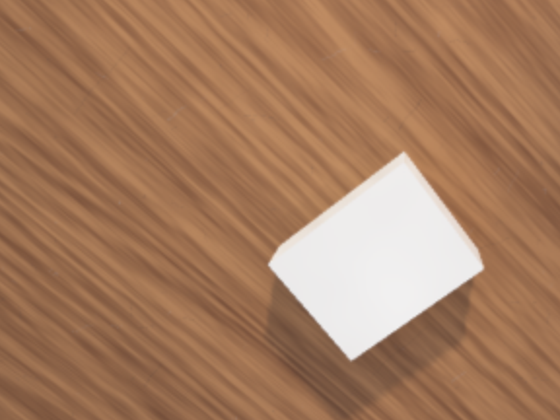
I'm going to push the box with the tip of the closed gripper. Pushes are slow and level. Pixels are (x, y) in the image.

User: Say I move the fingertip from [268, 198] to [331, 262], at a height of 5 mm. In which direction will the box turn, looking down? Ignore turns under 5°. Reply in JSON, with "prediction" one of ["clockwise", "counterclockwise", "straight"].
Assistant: {"prediction": "counterclockwise"}
